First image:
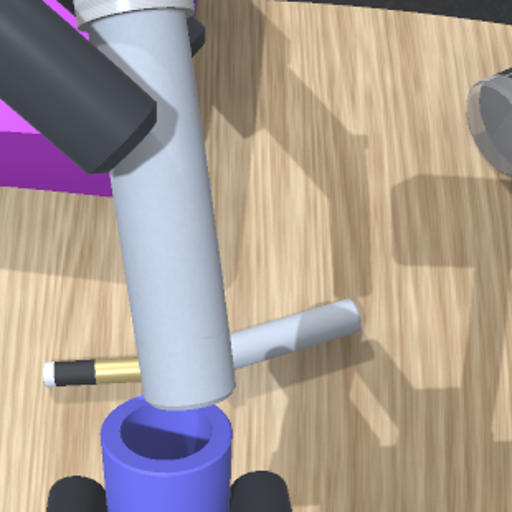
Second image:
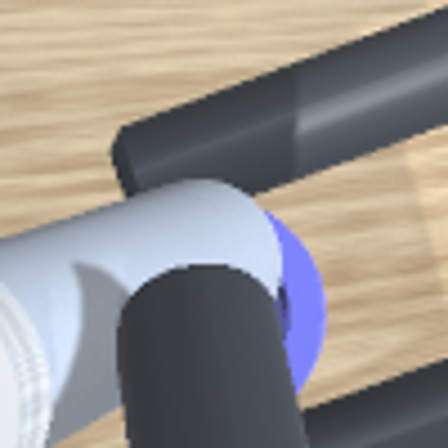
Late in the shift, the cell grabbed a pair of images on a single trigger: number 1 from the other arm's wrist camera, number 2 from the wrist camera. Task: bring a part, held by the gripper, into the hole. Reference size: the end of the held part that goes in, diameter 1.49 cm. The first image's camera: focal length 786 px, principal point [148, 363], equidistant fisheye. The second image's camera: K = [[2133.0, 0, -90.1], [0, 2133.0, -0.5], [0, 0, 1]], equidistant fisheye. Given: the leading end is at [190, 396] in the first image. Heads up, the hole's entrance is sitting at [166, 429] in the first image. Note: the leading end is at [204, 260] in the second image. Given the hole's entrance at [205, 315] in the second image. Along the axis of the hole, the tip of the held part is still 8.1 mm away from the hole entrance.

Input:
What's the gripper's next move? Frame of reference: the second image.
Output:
Tilt the part's tail end 16 deg right and 12 deg up in the image, pivoting on its leading end. Shift the part 4.4 mm down in the image. Then push it straight in.
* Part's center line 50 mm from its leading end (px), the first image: [145, 81]
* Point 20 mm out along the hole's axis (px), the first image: [163, 328]
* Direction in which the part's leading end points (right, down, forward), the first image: [0.14, 0.96, 0.26]
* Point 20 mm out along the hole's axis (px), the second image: [198, 300]
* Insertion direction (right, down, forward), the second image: [0.16, 0.21, 0.96]
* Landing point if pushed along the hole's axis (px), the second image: [206, 268]
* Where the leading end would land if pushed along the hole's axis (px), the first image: [190, 434]
